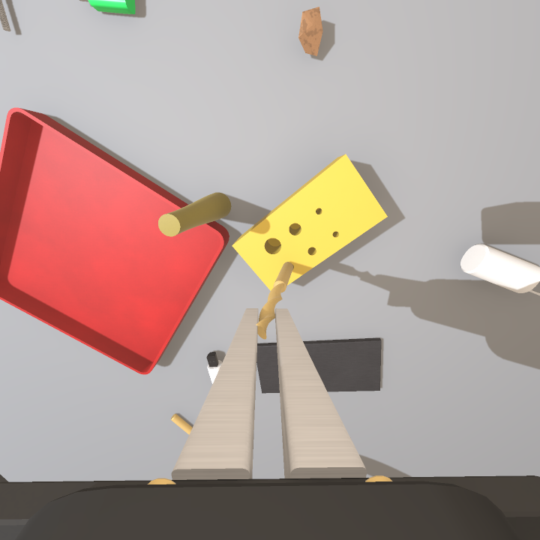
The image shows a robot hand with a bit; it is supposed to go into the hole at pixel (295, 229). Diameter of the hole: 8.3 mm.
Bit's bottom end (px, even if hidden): (288, 266)
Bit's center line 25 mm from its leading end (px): (282, 279)
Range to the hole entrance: 17.0 cm
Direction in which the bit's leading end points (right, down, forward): [0.20, -0.31, 0.93]
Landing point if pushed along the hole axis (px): (288, 265)
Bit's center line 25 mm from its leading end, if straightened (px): (287, 280)
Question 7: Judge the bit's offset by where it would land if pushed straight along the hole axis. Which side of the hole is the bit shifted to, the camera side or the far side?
The far side, 25.8 mm.
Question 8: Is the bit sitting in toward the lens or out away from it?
out
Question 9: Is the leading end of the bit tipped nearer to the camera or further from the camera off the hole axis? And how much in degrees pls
1° further
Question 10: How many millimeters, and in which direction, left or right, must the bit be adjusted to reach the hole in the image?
3.4 mm, right
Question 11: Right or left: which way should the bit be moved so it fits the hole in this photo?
right
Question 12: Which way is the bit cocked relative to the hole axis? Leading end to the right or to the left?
Right
